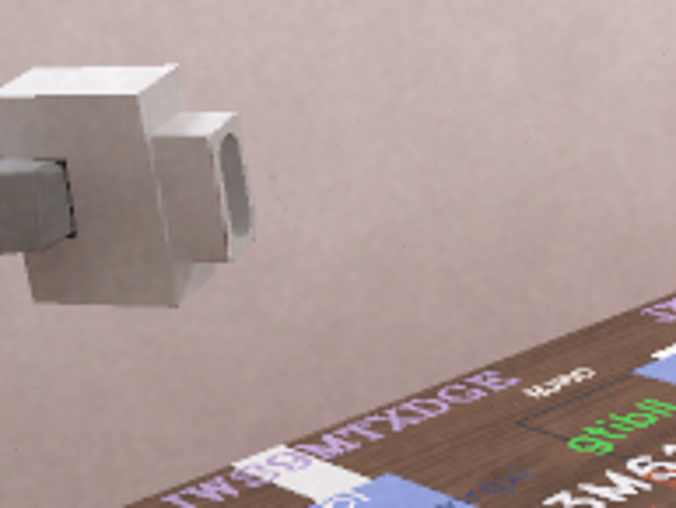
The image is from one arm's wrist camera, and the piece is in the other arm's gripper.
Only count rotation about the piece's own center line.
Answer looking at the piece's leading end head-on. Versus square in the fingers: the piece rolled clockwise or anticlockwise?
Anticlockwise
